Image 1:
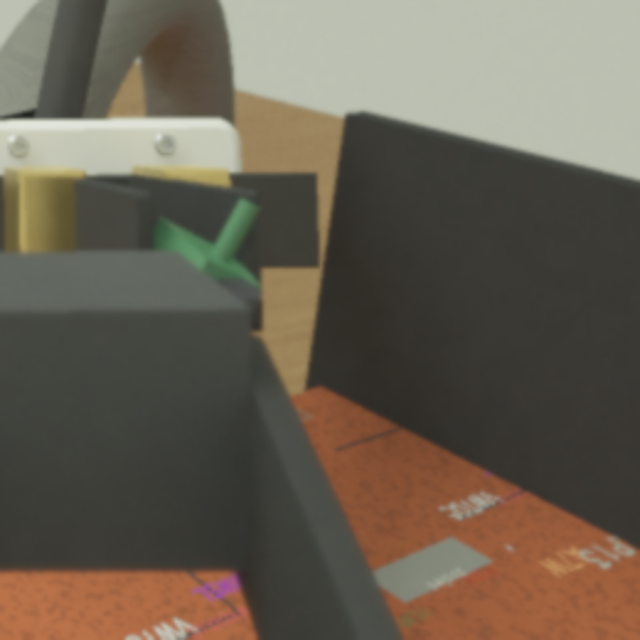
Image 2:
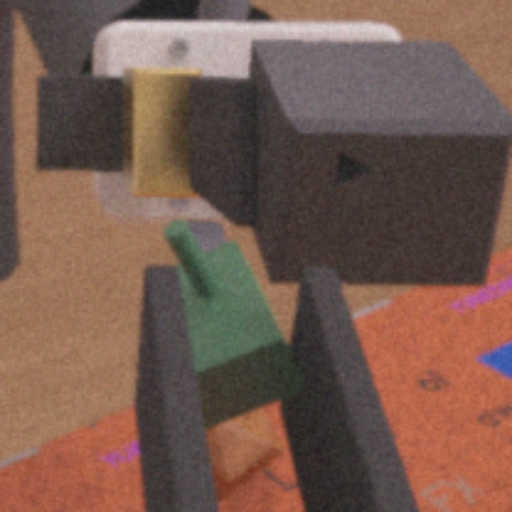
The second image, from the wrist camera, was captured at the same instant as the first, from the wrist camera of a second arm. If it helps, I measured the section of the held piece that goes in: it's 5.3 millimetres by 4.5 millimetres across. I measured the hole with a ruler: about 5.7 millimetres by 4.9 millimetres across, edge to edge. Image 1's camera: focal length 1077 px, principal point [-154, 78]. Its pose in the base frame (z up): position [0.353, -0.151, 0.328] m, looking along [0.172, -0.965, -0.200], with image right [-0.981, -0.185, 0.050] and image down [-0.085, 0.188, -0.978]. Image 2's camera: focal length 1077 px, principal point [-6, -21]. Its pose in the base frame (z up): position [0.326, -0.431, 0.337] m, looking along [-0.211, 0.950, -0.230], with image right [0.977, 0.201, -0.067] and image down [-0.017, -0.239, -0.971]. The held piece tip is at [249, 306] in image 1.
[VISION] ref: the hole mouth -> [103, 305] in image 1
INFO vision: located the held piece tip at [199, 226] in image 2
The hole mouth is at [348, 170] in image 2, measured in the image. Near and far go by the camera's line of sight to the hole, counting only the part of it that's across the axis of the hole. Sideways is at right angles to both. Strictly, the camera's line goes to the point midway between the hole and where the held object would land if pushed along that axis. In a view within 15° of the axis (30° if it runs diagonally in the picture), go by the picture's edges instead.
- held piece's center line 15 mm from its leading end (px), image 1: [213, 278]
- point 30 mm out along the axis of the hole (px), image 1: [61, 251]
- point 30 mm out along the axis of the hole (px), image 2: [420, 309]
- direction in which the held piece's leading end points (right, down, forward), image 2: [0.03, -0.36, 0.93]
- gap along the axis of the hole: 9.6 mm
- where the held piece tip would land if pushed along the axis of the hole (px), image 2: [189, 187]
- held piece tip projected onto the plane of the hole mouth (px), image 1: [275, 327]
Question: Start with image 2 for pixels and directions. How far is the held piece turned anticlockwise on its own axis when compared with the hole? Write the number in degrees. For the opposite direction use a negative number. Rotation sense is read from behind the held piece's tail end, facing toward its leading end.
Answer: +28.6
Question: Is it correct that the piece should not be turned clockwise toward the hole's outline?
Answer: No
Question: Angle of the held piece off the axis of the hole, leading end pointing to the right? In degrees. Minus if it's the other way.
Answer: 0.0
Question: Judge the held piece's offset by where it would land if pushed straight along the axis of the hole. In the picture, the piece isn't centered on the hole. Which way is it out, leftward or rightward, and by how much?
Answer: Leftward, 21.4 mm
